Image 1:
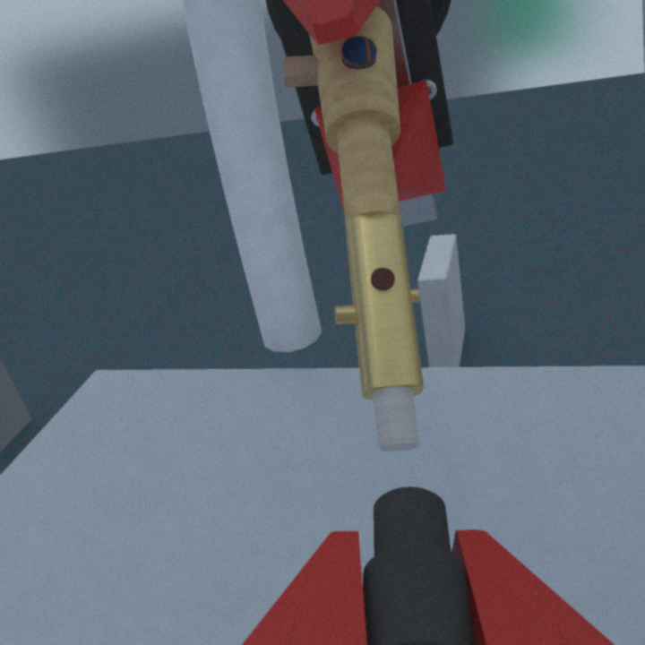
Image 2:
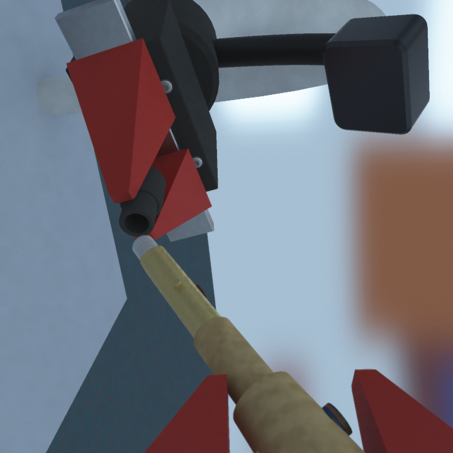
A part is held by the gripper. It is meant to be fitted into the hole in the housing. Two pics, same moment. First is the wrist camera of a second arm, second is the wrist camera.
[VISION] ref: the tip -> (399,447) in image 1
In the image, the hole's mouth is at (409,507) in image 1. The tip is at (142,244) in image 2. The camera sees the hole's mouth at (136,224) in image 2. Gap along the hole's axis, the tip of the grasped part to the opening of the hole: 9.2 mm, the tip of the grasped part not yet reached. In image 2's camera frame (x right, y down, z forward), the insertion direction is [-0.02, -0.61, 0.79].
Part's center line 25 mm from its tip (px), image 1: (382,300)
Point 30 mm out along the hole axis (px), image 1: (399,370)
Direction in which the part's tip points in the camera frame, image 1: [0.07, 0.93, -0.37]
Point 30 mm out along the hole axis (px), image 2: (120,297)
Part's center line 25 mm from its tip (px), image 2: (183,296)
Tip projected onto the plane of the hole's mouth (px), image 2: (146,224)
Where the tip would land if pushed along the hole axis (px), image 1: (402,495)
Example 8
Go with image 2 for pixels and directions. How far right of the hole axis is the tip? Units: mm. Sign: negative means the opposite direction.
3
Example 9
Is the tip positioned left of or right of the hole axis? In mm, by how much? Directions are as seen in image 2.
3 mm right
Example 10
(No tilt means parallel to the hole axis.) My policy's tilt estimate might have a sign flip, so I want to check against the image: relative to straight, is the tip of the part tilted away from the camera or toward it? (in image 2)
The tip is tilted away from the camera.
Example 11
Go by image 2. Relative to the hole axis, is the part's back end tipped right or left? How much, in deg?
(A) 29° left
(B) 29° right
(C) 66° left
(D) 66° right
B
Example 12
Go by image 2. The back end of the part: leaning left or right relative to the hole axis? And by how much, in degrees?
29° right
